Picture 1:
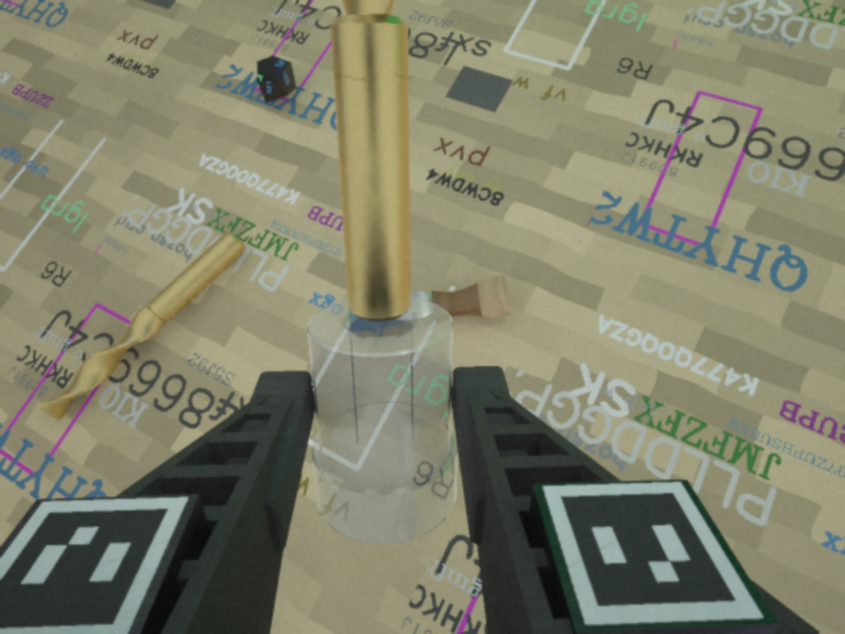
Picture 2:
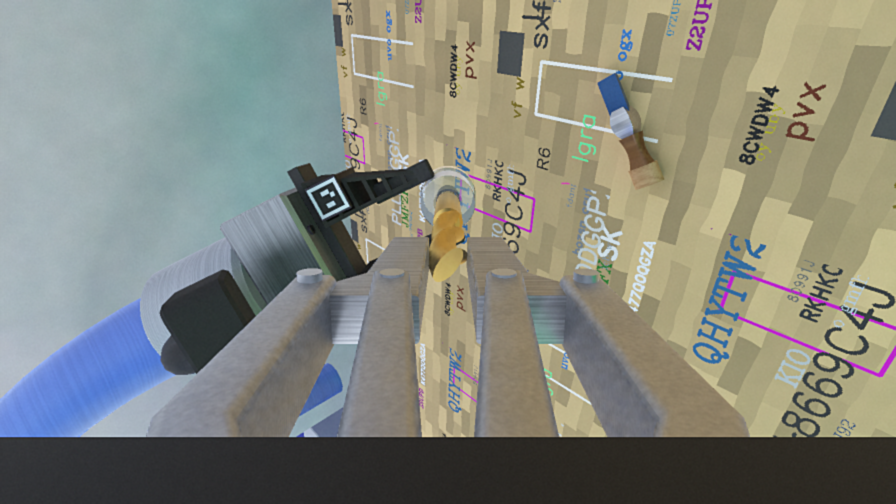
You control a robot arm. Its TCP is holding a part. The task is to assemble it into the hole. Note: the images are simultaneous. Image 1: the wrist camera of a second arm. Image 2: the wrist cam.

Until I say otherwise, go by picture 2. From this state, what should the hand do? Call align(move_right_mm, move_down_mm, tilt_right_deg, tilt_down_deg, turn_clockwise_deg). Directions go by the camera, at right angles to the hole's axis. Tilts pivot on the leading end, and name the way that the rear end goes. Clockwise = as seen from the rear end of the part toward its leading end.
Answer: align(0.0, 0.0, 0, 0, 0)
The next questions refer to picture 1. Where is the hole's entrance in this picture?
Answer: (380, 320)
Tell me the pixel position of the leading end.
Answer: (380, 311)
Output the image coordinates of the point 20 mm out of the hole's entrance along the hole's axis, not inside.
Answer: (376, 208)
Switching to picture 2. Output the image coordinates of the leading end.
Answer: (447, 204)
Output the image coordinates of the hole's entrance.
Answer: (447, 203)
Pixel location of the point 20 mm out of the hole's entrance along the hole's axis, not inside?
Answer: (447, 210)
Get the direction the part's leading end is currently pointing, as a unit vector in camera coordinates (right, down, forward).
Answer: [0.00, -0.25, 0.97]
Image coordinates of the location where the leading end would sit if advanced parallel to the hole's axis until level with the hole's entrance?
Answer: (447, 203)
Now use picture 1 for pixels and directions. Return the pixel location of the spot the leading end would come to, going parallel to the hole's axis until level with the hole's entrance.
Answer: (380, 320)
